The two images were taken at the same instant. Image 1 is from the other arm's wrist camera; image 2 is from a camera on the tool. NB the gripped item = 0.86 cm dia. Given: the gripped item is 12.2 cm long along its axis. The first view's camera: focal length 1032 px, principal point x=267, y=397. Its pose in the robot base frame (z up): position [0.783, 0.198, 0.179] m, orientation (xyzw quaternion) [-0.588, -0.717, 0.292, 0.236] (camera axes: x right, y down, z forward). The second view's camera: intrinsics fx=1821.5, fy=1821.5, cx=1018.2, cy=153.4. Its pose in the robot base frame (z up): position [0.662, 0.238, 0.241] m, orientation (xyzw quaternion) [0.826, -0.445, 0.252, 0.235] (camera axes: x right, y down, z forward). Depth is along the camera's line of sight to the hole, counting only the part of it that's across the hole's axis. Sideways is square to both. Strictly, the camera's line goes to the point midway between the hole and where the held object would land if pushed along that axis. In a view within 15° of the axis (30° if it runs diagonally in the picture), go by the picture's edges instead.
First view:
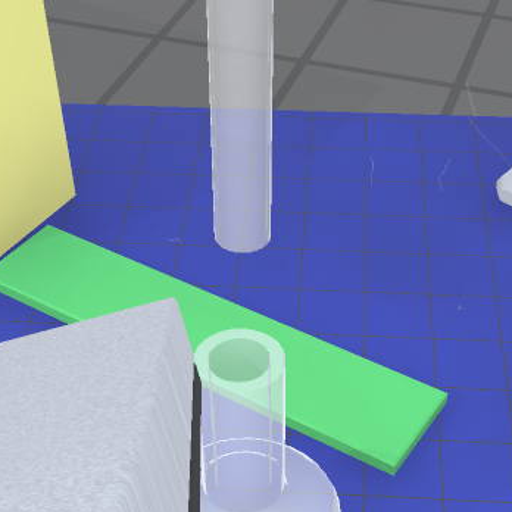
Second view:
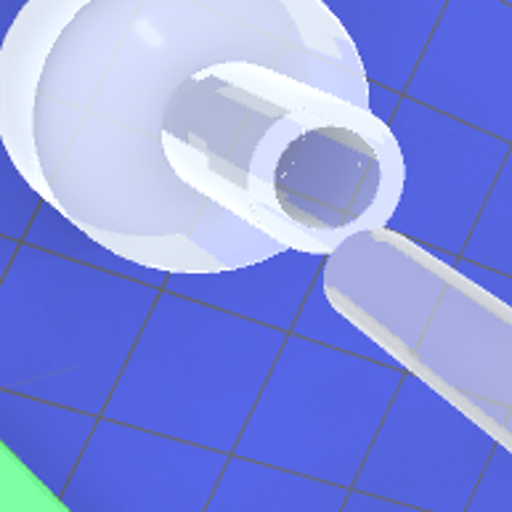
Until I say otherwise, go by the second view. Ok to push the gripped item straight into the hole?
No. Shift the gripped item 6 mm up in the image. Then push it straight in.
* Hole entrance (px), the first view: x=239, y=359
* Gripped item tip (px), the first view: x=242, y=235
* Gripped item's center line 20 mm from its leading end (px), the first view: x=241, y=117
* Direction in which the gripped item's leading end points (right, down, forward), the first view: [-0.01, 0.72, 0.70]
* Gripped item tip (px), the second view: x=372, y=275
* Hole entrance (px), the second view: x=328, y=178
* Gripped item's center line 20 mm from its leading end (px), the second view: x=454, y=334
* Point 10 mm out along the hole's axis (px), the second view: x=363, y=196
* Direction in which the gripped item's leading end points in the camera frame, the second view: [-0.60, -0.19, 0.77]
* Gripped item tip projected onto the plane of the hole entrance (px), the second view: x=297, y=229
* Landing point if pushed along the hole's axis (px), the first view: x=245, y=336
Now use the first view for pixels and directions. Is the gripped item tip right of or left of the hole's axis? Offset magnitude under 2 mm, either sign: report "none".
none
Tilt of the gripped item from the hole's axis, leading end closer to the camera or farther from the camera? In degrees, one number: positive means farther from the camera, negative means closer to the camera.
-2
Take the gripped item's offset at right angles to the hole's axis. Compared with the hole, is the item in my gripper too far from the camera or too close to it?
It's too far from the camera.
